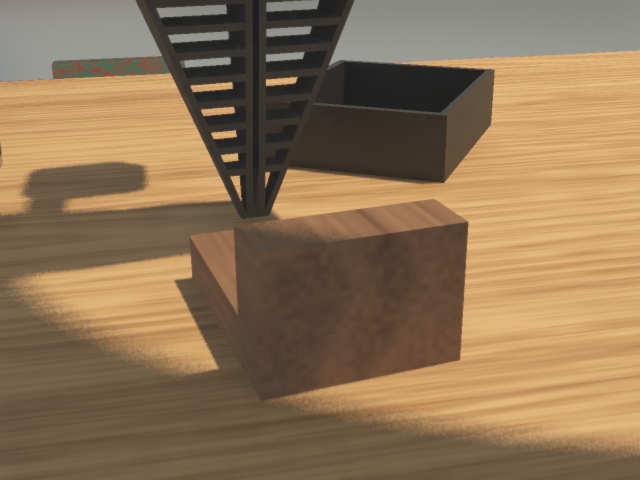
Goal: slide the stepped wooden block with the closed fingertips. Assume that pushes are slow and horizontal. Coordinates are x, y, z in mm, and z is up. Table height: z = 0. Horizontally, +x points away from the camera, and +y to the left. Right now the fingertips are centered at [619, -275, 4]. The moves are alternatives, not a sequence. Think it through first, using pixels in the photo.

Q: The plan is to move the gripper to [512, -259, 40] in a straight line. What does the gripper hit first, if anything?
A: Path of the gripper's tip: [253, 215] to [157, 229]
Height above the table: 4 mm to 40 mm
Nothing is in the way.
Answer: Nothing

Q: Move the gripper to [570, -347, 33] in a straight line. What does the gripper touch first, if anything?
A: Path of the gripper's tip: [253, 215] to [463, 181]
Height above the table: 4 mm to 33 mm
Nothing is in the way.
Answer: Nothing

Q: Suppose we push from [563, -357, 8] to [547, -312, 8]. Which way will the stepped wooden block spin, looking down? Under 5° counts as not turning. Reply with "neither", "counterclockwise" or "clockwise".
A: Center of mass: [322, 286]
Path: [493, 262] to [356, 285]
Looking along the push, its line passes 9 mm right of the center of mass.
Pushing on the right turns it counterclockwise.
Answer: counterclockwise
